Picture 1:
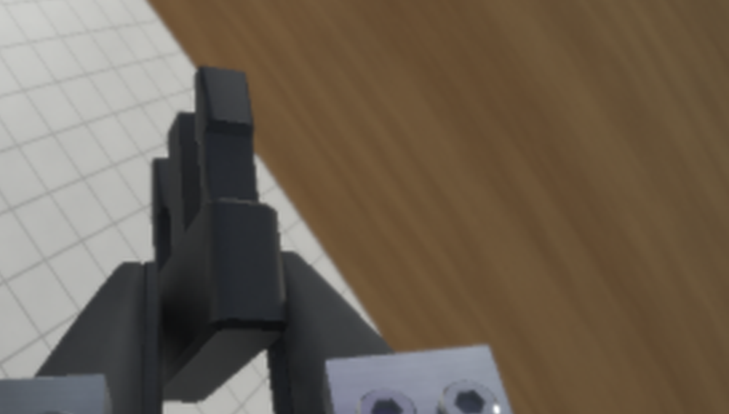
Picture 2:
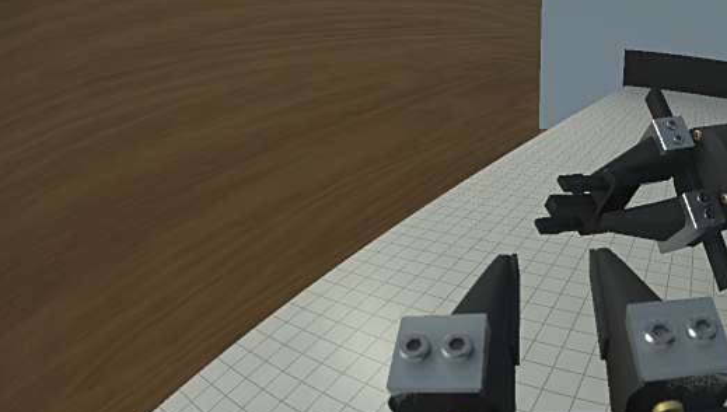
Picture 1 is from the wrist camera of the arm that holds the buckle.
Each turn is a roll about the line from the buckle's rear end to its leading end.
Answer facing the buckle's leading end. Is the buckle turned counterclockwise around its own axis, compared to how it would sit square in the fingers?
yes
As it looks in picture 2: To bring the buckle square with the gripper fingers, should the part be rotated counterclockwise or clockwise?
clockwise
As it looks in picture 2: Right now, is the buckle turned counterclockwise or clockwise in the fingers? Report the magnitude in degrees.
counterclockwise, 19°
